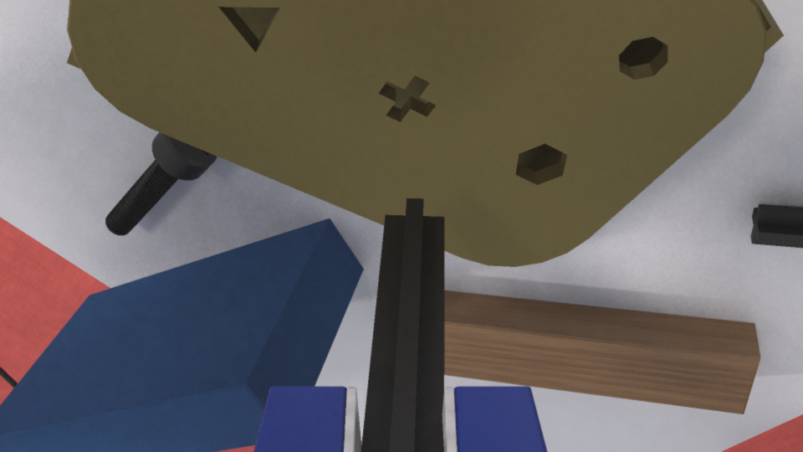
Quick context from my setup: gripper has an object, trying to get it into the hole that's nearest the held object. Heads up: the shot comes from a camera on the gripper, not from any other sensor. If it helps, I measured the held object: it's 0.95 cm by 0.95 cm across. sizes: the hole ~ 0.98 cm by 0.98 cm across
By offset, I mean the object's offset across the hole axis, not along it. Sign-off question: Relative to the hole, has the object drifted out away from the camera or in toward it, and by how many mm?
Out away from the camera, 8.8 mm
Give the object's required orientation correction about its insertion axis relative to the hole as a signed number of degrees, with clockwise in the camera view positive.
30°
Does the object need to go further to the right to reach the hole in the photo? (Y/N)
N
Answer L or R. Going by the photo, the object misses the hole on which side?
R
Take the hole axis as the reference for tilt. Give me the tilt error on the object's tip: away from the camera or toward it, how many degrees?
Away from the camera, 8°
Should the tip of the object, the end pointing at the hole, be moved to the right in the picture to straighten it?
No
